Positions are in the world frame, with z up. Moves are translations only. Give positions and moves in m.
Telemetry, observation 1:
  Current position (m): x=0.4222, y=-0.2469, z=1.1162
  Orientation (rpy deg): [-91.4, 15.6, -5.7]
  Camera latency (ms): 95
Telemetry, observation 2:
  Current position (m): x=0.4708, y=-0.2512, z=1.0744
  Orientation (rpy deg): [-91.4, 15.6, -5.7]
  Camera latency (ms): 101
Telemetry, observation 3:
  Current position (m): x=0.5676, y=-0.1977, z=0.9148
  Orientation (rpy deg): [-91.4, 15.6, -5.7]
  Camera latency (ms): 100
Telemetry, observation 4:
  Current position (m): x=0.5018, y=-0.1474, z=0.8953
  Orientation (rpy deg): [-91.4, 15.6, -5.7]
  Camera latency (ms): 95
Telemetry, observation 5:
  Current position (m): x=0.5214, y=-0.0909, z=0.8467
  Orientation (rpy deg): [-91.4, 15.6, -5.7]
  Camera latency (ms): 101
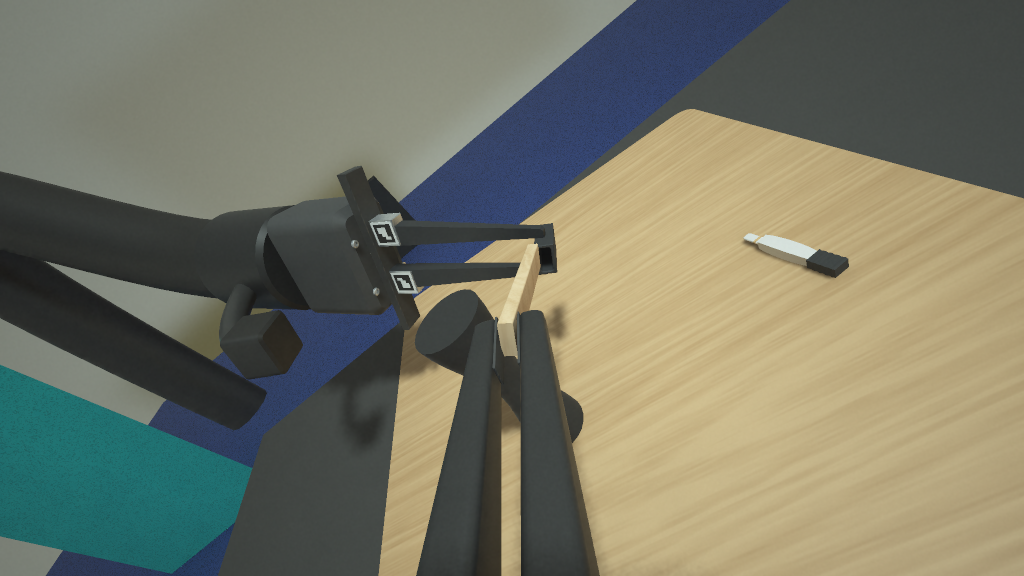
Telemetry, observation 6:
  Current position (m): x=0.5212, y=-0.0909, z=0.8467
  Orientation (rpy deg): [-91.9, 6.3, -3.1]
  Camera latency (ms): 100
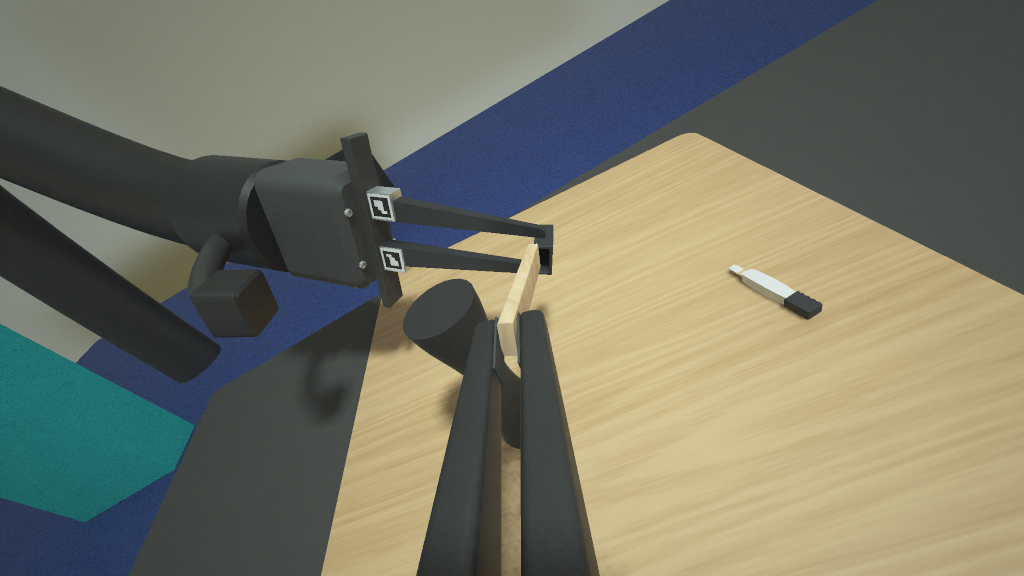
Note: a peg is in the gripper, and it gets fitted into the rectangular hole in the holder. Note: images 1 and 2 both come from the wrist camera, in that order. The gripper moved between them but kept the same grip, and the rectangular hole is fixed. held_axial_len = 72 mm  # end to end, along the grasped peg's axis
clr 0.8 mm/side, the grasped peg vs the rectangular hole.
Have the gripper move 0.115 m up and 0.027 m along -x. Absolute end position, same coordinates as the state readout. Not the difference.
x=0.4942, y=-0.0909, z=0.9617
